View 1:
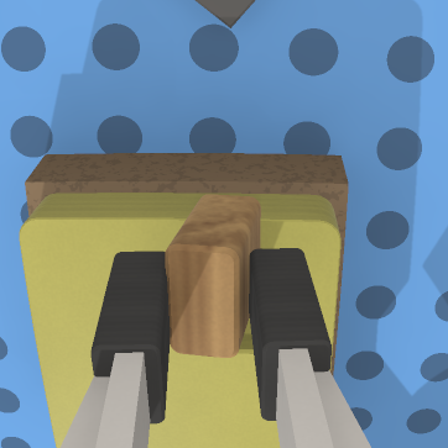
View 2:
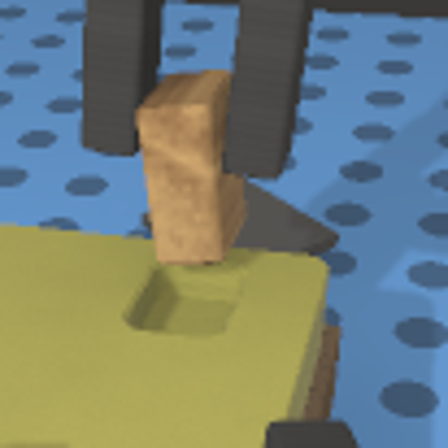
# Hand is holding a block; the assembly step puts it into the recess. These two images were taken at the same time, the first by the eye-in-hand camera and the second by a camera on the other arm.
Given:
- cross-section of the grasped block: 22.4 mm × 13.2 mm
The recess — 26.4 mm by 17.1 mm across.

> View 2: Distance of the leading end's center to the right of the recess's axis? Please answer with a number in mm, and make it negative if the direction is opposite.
2.6
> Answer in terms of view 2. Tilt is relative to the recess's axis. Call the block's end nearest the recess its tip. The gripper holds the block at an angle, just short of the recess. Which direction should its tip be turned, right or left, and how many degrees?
Left, 7 degrees
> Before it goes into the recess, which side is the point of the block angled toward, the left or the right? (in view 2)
It's angled toward the right.
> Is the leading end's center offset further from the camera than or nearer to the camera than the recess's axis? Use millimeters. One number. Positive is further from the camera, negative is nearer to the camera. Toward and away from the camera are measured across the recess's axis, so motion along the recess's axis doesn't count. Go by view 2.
15.9
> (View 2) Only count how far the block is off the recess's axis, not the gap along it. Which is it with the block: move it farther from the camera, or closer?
Move it closer to the camera, 15.9 mm.
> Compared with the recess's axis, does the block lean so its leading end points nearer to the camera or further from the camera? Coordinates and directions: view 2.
Nearer
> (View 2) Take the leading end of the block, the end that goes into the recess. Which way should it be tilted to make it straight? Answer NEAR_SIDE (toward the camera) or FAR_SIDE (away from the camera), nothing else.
FAR_SIDE
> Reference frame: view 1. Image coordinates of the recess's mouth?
(235, 302)
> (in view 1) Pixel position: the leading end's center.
(230, 243)
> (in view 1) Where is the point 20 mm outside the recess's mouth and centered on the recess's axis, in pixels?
(231, 351)
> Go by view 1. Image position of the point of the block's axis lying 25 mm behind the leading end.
(205, 296)
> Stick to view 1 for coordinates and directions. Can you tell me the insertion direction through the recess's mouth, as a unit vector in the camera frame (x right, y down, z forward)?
[0.04, -0.46, 0.89]
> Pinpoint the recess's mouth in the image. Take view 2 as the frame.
(187, 294)
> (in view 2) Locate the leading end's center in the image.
(202, 241)
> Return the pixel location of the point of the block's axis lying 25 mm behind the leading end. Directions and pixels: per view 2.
(187, 107)
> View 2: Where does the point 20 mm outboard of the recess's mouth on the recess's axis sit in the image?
(188, 187)
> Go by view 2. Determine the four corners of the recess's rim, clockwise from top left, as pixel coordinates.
(159, 256), (249, 266), (219, 337), (120, 325)
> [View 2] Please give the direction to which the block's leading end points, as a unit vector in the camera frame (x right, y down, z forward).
[0.14, 0.81, 0.57]
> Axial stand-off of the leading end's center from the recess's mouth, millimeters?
2.7 mm
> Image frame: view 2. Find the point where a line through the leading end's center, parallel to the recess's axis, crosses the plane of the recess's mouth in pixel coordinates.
(202, 254)
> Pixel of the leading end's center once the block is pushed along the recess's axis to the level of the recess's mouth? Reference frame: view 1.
(230, 238)
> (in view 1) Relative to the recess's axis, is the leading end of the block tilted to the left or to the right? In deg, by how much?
Right, 8°
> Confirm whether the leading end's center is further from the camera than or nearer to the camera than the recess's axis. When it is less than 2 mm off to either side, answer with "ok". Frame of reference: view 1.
Nearer
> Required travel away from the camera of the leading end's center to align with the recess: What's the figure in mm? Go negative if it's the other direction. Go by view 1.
15.9
